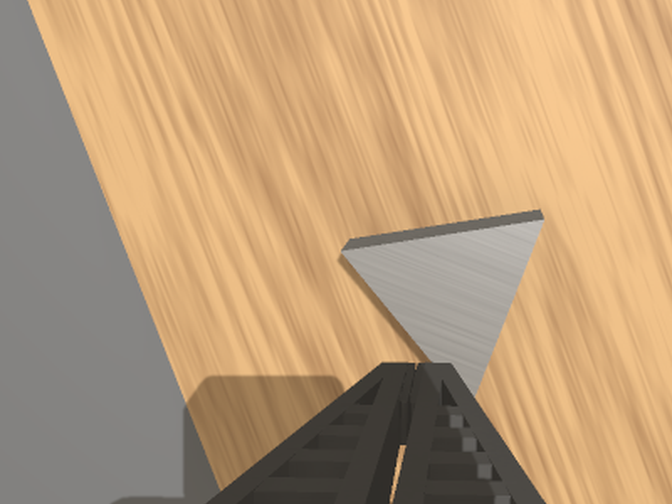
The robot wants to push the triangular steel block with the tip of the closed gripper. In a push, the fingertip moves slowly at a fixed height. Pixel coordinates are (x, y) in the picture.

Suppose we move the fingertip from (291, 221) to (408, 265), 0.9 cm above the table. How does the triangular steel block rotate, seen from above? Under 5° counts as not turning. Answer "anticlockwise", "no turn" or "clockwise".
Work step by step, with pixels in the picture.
In the picture, it goes mostly right.
The center of mass is at (452, 285).
The push's line passes through the center of mass.
Pushing right, through the center of mass, slides it with almost no turn.
Answer: no turn
